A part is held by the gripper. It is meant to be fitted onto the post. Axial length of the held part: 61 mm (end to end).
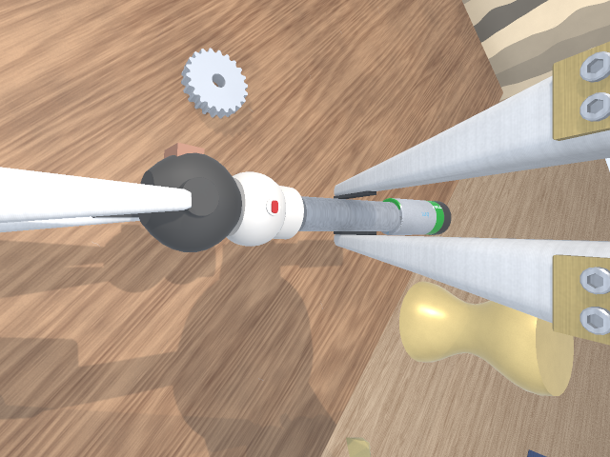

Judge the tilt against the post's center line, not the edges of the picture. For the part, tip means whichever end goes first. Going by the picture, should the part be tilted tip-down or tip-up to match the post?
tip-up
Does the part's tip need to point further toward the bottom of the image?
No
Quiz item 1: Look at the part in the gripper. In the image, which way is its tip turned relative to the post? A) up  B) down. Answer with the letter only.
B
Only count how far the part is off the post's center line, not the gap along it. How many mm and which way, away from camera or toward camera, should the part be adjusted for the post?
2.5 mm away from the camera.
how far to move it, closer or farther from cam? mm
farther, 2.5 mm
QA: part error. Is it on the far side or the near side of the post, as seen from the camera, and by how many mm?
Near side, 2.5 mm
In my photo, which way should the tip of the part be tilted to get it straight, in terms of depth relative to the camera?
Toward the camera
